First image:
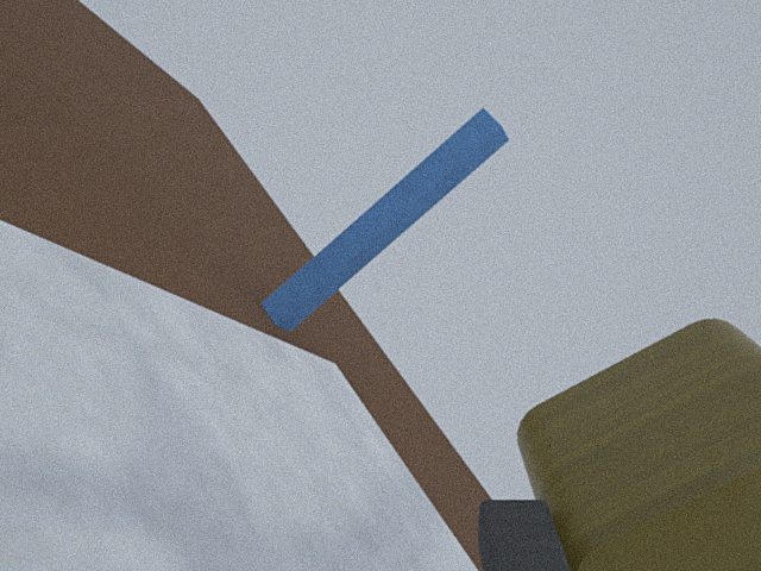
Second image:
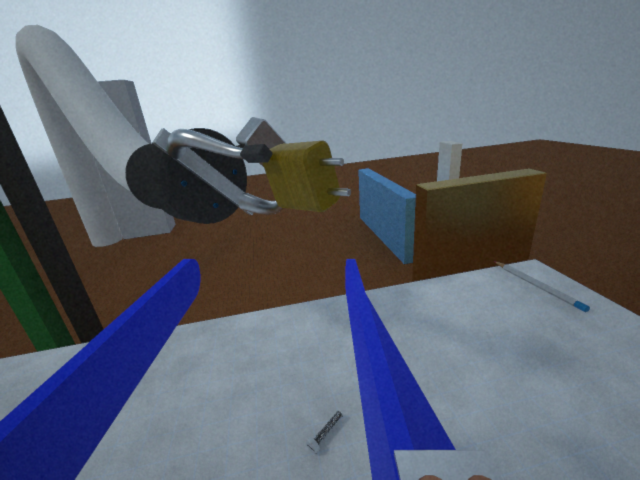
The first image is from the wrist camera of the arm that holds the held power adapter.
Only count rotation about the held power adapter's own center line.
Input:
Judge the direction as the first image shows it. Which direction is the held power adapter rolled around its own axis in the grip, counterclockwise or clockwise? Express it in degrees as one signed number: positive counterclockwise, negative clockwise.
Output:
31
